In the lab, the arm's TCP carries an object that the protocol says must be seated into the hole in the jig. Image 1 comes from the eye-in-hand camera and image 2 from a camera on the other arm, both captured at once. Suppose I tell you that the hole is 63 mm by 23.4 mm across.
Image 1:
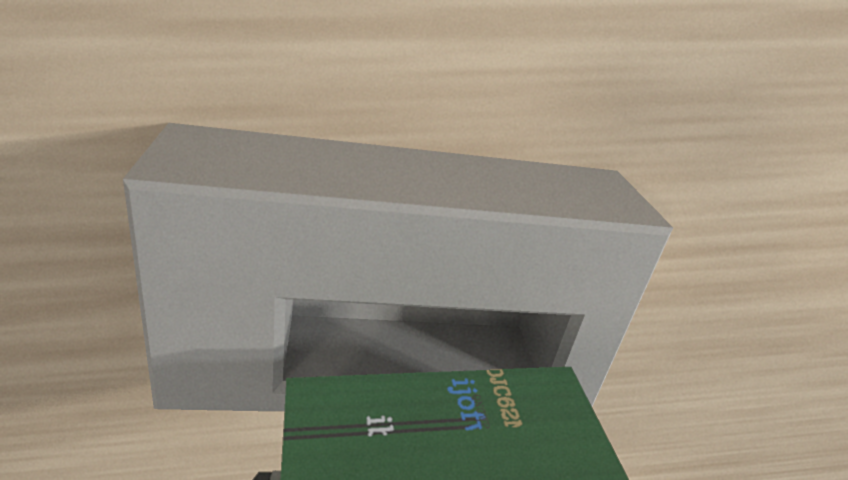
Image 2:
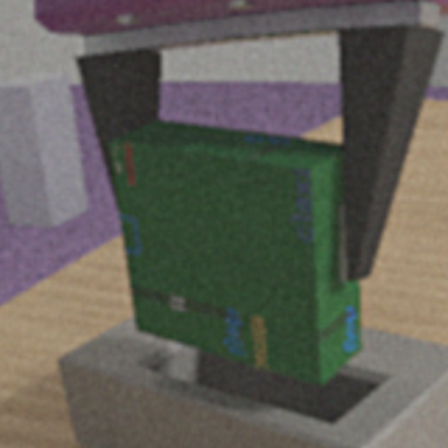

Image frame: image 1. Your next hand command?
Swing the object's rear end 2 deg to the left and 3 deg nearer to the camera, pivoting on its leading end. Turn it 3 deg clockwise, as seen from its rear end. Move the object 4 mm nearer to the camera. Then push it straight in.
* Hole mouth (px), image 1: [427, 354]
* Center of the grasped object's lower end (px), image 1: [430, 402]
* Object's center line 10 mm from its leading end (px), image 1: [439, 443]
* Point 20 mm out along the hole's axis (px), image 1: [439, 427]
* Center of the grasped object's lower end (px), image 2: [244, 340]
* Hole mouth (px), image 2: [258, 370]
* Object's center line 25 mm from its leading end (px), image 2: [236, 251]
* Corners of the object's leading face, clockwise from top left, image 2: [136, 331], [181, 302], [362, 350], [321, 386]
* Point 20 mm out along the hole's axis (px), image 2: [250, 301]
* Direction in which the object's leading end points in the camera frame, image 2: [0.01, 0.84, 0.54]
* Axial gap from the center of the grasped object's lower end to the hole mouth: 11 mm
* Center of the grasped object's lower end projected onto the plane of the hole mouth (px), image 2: [249, 376]
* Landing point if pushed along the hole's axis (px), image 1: [424, 367]
